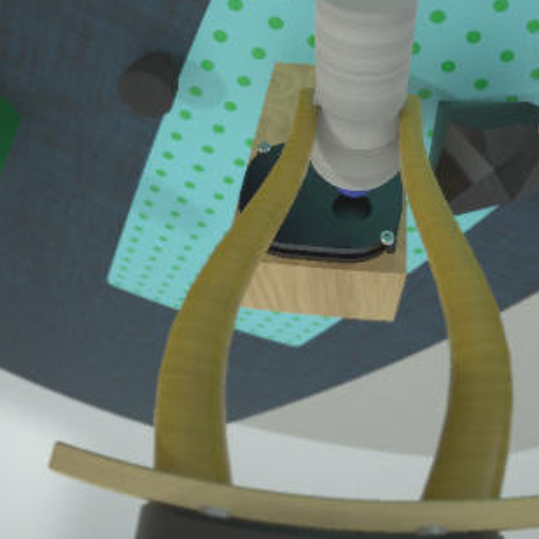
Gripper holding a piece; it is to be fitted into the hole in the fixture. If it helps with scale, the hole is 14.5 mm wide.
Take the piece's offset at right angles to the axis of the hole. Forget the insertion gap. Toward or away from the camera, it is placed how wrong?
Too much toward the camera
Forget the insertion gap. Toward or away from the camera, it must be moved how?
Away from the camera
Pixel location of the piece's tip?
(354, 181)
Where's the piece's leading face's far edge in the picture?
(355, 167)
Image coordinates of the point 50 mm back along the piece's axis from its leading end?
(363, 58)
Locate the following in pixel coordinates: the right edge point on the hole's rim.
(372, 208)
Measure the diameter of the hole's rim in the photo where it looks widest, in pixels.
40 px
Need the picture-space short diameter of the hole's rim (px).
32 px
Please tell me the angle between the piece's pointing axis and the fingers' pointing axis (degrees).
90 degrees
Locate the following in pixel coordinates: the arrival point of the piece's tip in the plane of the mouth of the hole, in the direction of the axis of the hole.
(351, 221)
